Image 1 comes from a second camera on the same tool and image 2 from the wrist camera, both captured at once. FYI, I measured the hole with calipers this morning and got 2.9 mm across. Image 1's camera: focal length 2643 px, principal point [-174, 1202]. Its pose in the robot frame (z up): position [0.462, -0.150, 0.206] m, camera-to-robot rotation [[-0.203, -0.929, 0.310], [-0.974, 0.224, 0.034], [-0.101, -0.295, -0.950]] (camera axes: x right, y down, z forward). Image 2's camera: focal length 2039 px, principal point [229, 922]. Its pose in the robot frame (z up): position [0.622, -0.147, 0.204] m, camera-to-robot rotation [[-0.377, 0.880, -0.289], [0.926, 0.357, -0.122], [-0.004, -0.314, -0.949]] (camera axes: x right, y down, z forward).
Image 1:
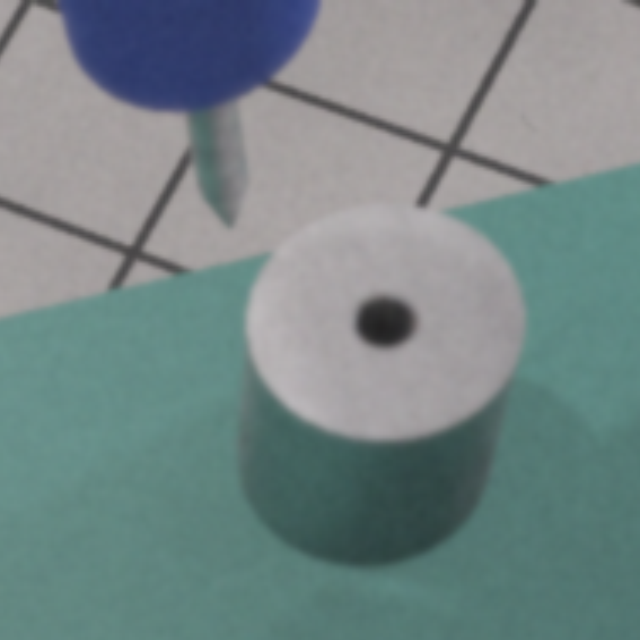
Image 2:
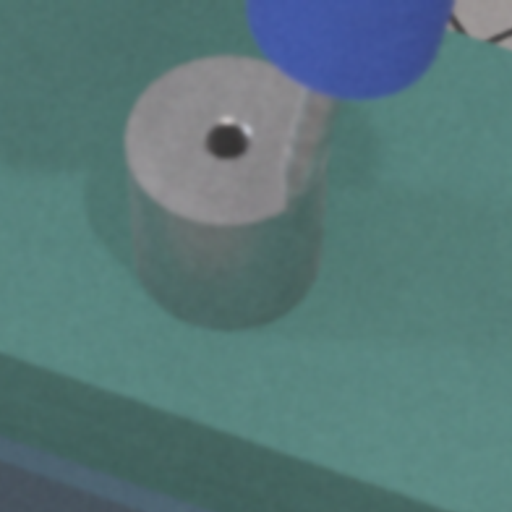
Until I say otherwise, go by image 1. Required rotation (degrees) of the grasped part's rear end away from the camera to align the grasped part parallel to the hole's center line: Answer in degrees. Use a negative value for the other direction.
5
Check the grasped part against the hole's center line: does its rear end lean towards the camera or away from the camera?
towards
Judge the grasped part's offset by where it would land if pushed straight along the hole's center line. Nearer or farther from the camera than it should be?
farther
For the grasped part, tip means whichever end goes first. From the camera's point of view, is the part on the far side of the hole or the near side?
The far side
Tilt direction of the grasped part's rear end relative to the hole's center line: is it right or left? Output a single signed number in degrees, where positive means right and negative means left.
-7
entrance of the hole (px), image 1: [385, 320]
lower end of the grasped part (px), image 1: [230, 226]
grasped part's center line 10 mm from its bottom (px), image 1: [209, 101]
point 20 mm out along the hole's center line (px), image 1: [432, 28]
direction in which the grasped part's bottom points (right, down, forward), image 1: [0.24, 0.22, 0.95]
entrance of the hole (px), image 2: [227, 139]
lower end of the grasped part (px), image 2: [288, 210]
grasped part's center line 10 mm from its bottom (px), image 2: [319, 105]
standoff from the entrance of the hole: 2.5 mm
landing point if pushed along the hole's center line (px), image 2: [287, 235]
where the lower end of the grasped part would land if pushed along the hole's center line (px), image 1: [228, 258]
